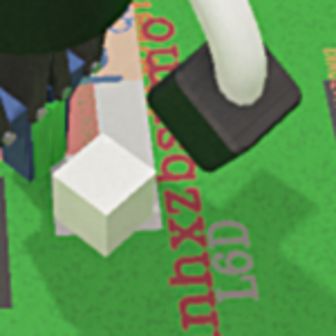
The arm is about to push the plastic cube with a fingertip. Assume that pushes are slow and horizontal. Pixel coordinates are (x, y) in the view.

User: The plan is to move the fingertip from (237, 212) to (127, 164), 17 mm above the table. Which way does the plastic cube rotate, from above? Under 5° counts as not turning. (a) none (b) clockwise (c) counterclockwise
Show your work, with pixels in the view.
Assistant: In the view, it goes mostly left.
The center of mass is at (104, 195). Projected to the push's height, it's at (104, 187).
The push's line passes above the center of mass.
Pushing left, above the center of mass, turns it counterclockwise.
Answer: c
